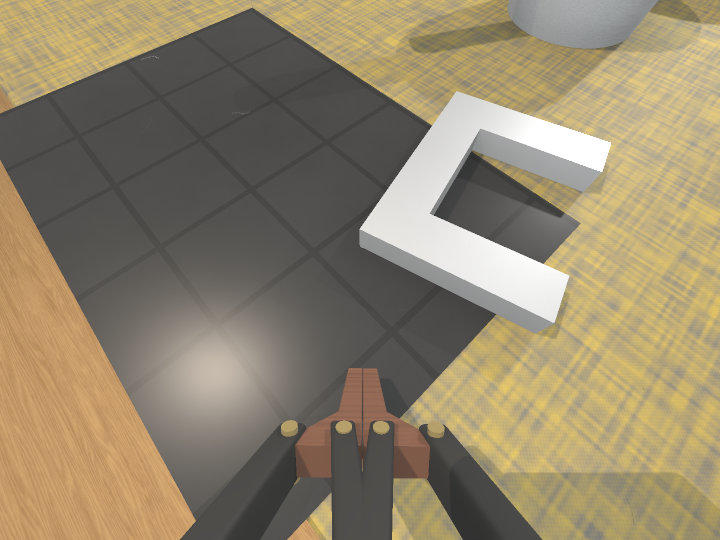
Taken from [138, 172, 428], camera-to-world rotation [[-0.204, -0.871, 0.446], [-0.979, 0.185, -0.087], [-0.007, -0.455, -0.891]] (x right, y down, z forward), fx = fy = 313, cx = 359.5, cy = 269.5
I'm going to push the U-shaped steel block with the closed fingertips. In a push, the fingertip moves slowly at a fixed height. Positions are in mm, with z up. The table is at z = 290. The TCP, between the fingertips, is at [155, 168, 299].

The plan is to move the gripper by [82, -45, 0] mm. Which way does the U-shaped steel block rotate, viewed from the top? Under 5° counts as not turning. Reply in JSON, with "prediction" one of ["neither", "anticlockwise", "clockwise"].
{"prediction": "clockwise"}

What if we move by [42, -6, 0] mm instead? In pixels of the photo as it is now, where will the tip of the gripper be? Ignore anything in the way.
[356, 281]
